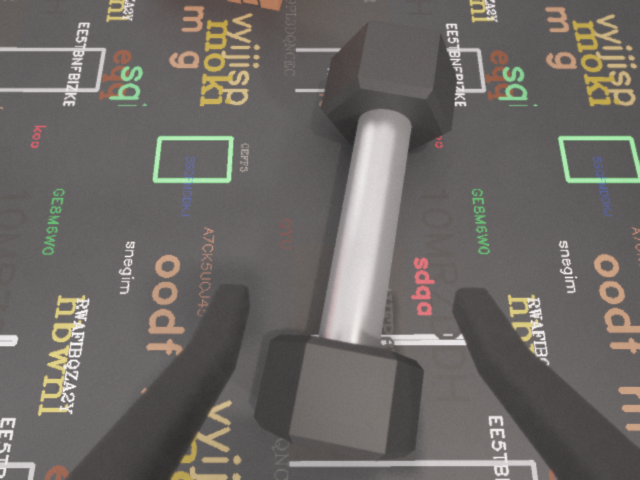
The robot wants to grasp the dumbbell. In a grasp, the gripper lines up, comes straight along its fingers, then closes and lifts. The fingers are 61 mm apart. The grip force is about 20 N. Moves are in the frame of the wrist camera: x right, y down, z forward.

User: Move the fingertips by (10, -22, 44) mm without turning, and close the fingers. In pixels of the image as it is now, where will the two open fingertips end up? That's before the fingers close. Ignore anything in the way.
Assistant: (291, 229) and (443, 231)

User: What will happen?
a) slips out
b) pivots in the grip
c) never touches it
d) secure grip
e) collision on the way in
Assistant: a
